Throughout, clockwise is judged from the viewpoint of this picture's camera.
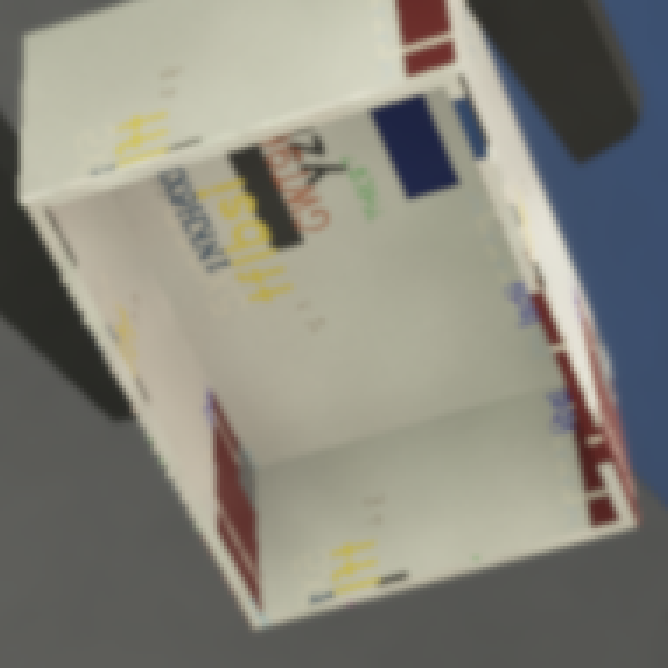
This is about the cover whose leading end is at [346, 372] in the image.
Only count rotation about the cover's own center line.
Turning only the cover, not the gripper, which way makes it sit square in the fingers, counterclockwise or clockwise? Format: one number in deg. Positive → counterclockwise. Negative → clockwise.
17
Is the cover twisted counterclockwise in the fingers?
No
